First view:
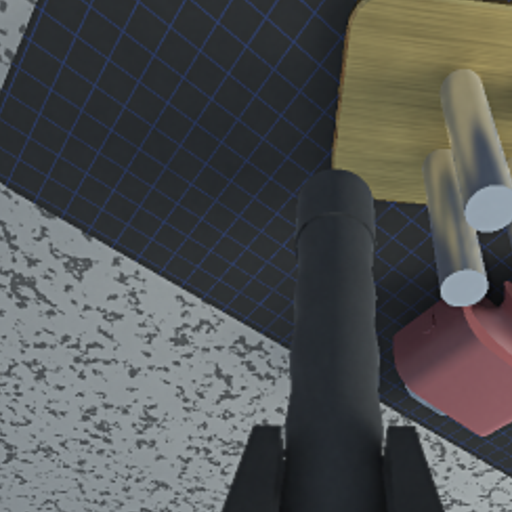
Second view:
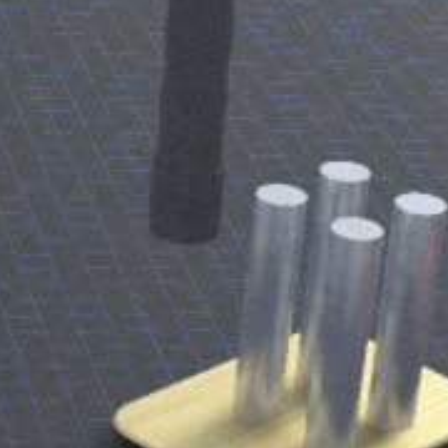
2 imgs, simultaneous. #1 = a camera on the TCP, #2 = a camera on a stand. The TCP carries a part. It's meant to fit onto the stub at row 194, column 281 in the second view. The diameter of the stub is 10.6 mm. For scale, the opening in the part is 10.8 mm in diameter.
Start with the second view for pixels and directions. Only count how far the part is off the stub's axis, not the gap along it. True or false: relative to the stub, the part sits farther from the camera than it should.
False

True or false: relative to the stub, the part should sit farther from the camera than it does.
True

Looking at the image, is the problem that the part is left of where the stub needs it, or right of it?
It's left of it.
